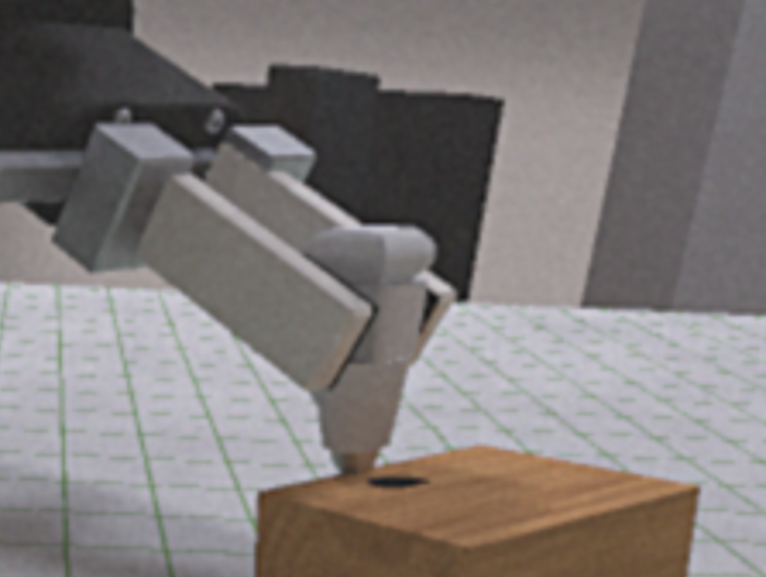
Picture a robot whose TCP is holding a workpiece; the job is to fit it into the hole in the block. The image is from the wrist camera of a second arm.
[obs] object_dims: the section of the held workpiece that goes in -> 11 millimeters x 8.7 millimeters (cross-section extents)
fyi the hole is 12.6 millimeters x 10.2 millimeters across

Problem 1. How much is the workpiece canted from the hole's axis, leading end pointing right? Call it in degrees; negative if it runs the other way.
0.0

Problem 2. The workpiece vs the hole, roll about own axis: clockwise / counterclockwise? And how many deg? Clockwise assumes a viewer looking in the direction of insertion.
Can't tell exactly from this view: somewhere between 12.0° clockwise and 19.0° counterclockwise. I'd look again from closer, or from another side.
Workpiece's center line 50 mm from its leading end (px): (369, 232)
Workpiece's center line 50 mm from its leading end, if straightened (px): (369, 232)

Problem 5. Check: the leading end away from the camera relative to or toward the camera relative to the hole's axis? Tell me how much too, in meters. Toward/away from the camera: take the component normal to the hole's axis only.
Unclear from this view: somewhere between 0.000 m and 0.013 m away. I'd look again from closer, or from another side.
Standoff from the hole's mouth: 0.000 m
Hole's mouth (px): (398, 482)
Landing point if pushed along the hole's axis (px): (354, 471)
